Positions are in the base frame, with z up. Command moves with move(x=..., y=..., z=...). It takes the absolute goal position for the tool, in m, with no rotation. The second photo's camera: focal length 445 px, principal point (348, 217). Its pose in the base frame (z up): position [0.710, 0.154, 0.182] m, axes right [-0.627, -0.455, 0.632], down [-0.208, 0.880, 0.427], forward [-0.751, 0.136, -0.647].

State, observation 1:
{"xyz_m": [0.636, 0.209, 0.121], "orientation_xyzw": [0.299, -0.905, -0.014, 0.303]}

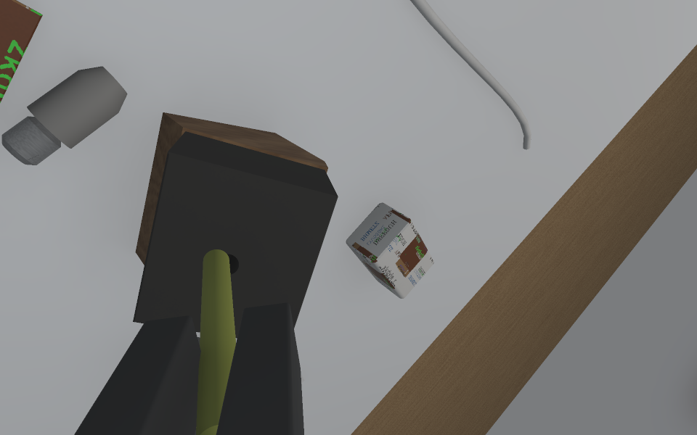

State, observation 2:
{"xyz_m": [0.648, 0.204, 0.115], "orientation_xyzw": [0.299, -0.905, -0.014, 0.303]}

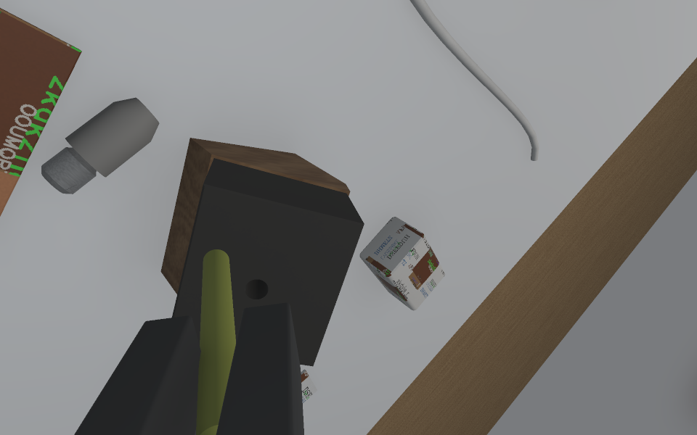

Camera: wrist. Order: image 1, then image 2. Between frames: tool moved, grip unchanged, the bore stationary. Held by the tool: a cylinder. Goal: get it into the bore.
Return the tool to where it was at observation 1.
move(x=0.636, y=0.209, z=0.121)
